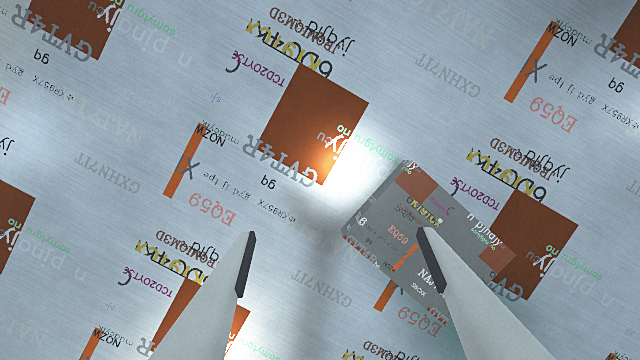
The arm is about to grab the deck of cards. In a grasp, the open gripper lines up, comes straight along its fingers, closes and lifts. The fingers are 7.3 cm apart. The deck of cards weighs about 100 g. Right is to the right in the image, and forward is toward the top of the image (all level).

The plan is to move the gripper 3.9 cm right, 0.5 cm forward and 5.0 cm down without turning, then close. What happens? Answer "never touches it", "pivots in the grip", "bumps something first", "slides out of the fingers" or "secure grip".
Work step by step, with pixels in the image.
Open fingertips: [335, 203] and [450, 200]
Their height above the table: 2.8 cm
Way in: clear.
Between the pads: nothing. They close 0.8 cm short of it.
Answer: never touches it

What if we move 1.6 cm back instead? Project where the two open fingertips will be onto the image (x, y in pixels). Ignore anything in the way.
[256, 268] and [415, 264]

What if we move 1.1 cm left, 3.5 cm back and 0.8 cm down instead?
[239, 297] and [386, 294]

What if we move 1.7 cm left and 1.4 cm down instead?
[228, 226] and [372, 222]
